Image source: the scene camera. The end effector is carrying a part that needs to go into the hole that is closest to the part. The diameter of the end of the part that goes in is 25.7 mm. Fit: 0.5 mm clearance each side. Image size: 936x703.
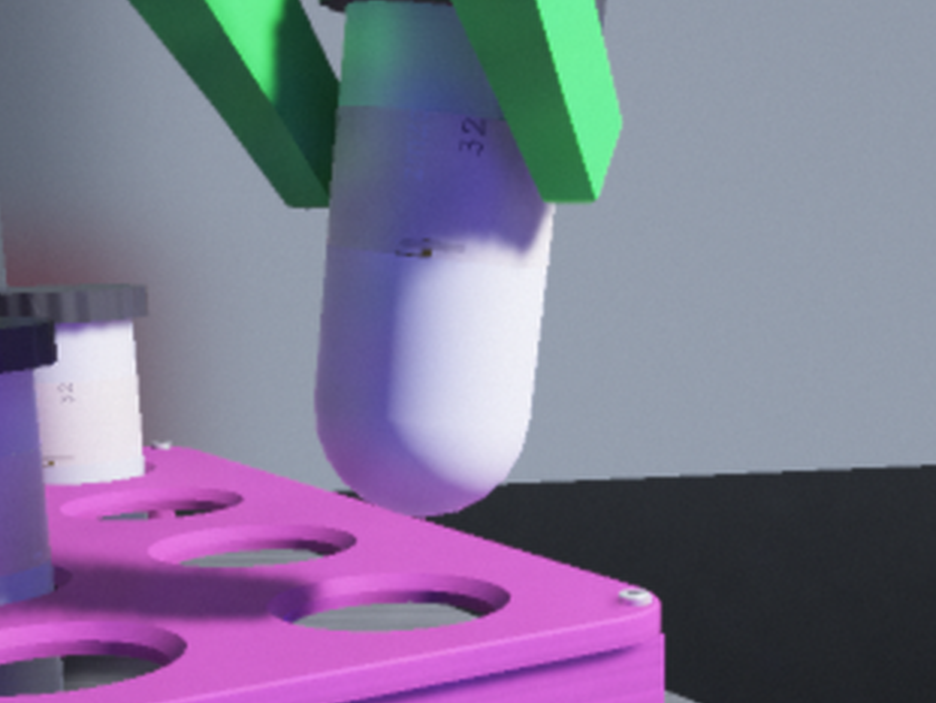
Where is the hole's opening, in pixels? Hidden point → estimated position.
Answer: [389, 600]

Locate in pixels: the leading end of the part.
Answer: [411, 512]

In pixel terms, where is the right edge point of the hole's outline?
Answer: [494, 596]

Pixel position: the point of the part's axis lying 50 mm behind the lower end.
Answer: [454, 82]

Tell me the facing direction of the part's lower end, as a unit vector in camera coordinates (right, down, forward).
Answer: [-0.11, 0.97, 0.24]

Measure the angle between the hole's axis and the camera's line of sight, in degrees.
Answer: 76.3 degrees

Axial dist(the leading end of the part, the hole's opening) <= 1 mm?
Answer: no

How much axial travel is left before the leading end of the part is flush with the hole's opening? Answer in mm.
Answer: 12.3 mm

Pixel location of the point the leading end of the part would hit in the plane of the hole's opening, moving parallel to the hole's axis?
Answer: [415, 610]

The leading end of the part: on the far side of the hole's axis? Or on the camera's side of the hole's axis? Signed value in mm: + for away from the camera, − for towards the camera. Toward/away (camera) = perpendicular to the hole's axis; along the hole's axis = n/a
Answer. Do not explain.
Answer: -5.9

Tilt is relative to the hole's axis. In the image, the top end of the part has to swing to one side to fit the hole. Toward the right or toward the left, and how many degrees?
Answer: Toward the left, 7.7°

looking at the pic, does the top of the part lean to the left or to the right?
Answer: right

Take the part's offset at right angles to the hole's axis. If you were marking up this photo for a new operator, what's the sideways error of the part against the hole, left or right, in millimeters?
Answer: Right, 3.2 mm

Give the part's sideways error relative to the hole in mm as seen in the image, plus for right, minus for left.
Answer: +3.2 mm
